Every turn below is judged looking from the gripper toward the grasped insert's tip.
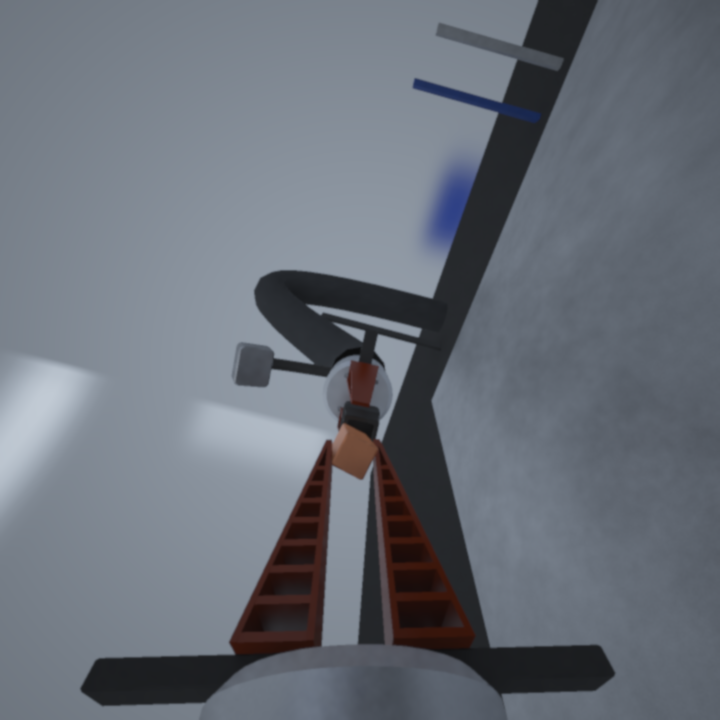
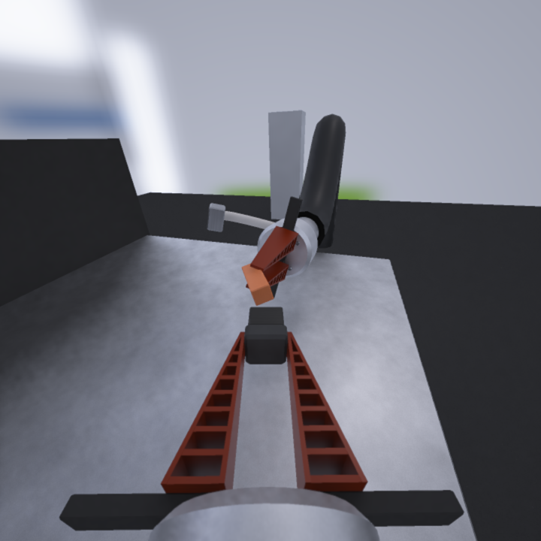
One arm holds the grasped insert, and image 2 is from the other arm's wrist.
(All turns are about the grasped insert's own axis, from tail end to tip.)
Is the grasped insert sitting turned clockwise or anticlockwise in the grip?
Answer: clockwise
